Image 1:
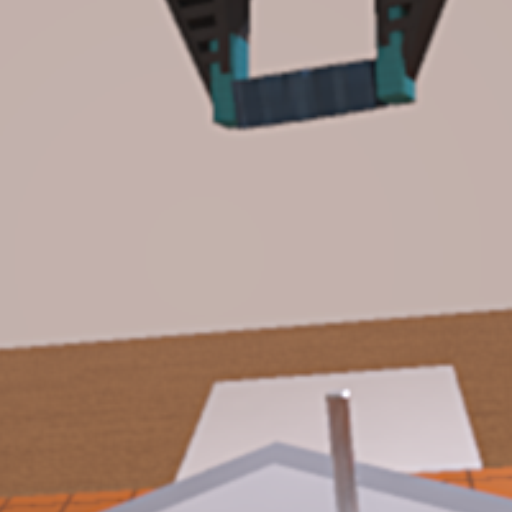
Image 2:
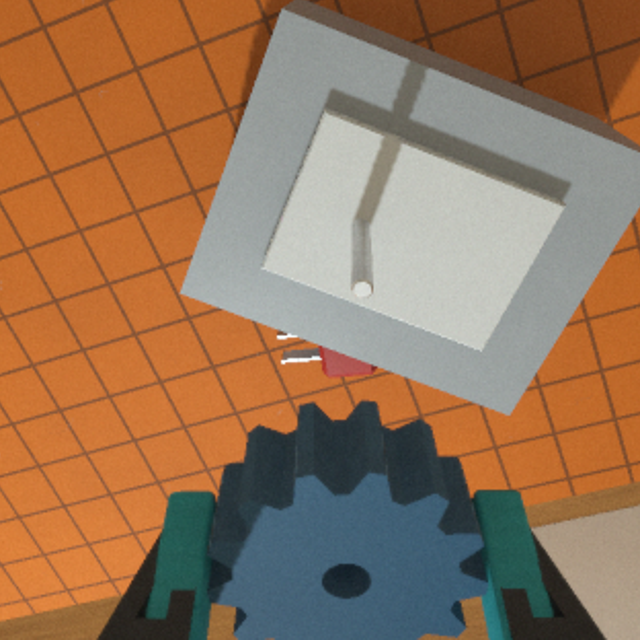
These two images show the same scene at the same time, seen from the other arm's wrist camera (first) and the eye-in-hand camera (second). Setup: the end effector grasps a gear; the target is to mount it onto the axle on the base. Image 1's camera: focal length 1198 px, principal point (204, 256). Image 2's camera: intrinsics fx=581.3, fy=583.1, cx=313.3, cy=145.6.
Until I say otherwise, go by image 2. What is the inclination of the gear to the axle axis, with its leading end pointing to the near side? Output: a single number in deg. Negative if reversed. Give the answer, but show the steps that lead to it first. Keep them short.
If it were straight, the gear would be seen about 49° from end-on
It's seen about 50° from end-on
Its rear end leans 50 - 49 = 1° to the far side, so its leading end points to the near side
Answer: 1
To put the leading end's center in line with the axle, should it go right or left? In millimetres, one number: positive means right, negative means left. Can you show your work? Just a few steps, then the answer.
Leading end at (342, 498), axle at (362, 289)
Gap along the axis ≈ 71.1 mm
Pushed straight on, it lands at (347, 262)
Its miss has a component of 14.6 px left
Scale that way ≈ 3.76 px/mm
Offset = 14.6 / 3.76 = 3.9 mm
Answer: 3.9
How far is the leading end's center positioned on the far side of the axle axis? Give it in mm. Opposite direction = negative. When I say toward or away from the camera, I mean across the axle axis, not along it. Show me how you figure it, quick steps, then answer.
Image 2: leading end at (342, 498), axle at (362, 289)
Image 1: leading end at (313, 118), axle at (336, 391)
Let g be the gap along the axis, d the offset away from image 2's camera, and s the offset to the right in image 2
s ≈ -3.9 mm
In image 2 it looks 30.1 mm out along the axis: 0.52 g + 0.85 d + 0.02 s = 30.1
In image 1 it looks 65.6 mm out along the axis: 0.96 g + 0.26 d + 0.11 s = 65.6
Solving: g = 70.9 mm, d = -7.9 mm
Answer: -7.9
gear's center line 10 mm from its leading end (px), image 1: (307, 77)
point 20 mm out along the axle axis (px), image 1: (329, 316)
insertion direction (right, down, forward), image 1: [0.11, 0.98, 0.16]
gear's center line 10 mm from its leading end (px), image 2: (345, 566)
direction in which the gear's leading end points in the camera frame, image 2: [0.01, -0.32, 0.95]
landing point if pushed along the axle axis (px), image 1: (339, 402)
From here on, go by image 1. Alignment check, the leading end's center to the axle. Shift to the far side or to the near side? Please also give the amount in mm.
9.1 mm to the far side
